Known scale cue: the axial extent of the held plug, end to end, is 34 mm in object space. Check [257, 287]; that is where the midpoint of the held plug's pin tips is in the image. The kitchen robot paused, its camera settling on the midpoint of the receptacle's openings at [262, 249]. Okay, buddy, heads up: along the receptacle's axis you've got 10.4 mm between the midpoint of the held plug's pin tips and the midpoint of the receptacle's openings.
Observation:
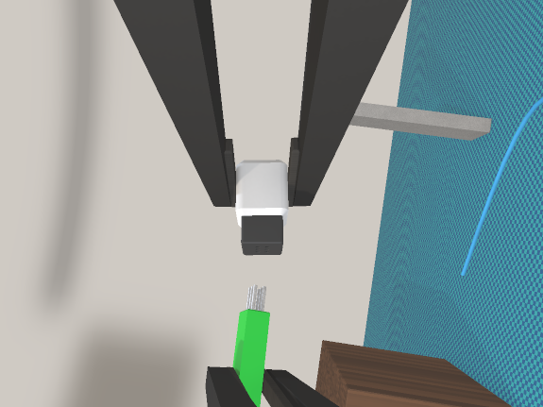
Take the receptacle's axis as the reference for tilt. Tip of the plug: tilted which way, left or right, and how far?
6.8° to the right
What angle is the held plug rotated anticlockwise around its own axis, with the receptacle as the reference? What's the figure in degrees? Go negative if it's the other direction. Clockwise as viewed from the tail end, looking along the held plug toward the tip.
-16.7
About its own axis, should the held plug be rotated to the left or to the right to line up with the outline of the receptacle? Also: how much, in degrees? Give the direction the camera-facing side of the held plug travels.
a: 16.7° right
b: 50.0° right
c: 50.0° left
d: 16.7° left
d
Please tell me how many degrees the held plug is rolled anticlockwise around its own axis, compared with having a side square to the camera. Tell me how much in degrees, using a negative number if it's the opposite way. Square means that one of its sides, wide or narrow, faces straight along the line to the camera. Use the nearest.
-14.9
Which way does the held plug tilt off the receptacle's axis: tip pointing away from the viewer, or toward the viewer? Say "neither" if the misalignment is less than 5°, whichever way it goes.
neither
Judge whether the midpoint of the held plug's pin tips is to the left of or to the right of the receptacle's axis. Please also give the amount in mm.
1 mm left
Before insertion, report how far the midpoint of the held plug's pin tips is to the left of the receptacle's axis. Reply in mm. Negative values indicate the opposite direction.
1
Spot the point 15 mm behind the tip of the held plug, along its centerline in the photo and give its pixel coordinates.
[250, 343]
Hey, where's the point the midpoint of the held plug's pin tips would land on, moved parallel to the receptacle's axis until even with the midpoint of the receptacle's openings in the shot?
[257, 249]
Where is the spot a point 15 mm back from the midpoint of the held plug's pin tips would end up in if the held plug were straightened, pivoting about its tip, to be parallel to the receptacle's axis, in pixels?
[257, 344]
